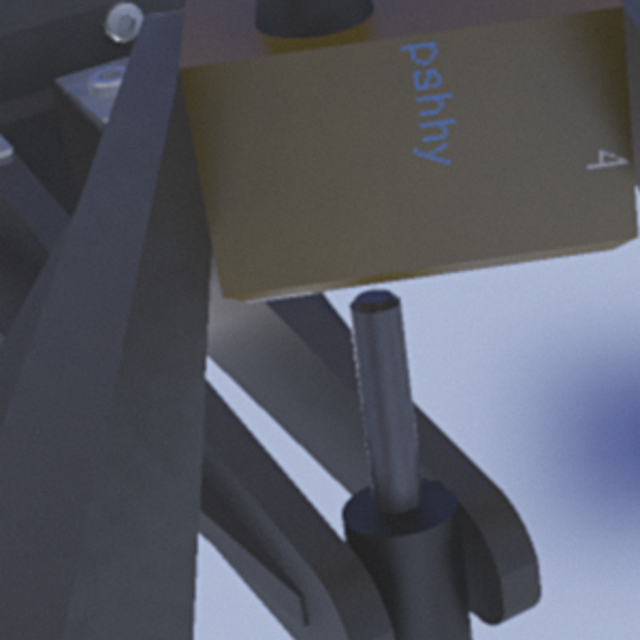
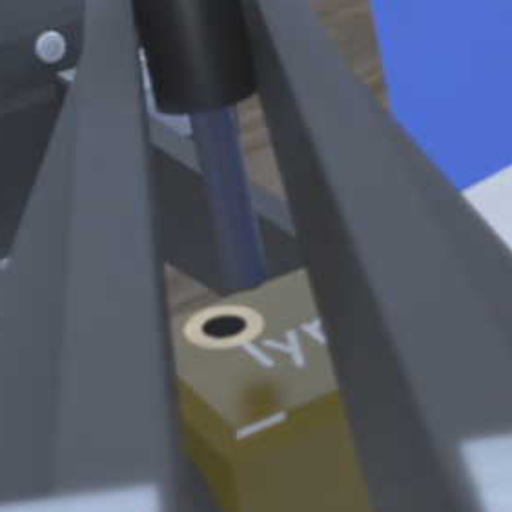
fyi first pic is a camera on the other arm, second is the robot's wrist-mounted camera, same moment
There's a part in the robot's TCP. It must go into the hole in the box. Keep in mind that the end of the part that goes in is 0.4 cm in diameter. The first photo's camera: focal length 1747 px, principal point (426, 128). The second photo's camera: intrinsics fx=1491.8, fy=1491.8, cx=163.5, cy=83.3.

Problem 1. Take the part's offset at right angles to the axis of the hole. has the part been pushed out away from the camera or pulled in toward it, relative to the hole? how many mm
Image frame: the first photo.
pushed out away from the camera, 3.5 mm
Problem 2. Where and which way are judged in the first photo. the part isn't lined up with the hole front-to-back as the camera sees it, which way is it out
back, away from the camera
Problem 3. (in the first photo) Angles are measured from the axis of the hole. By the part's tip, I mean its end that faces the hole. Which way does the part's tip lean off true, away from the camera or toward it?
Away
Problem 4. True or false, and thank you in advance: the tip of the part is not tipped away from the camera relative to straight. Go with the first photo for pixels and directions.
False
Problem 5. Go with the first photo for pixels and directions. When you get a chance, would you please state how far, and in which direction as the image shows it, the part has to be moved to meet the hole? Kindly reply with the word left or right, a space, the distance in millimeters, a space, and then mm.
left 1.3 mm
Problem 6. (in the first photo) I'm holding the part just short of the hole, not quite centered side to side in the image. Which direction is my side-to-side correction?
Leftward.
